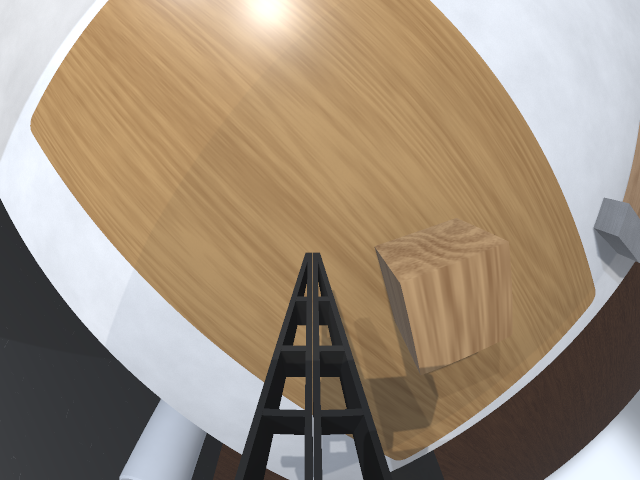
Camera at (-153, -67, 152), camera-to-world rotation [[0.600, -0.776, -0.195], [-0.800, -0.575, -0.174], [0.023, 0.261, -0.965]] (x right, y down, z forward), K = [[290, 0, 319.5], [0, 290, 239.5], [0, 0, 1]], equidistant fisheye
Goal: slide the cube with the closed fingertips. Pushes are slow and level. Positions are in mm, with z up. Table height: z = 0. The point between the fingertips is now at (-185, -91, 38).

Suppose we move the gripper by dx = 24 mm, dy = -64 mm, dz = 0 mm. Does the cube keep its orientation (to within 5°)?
No.
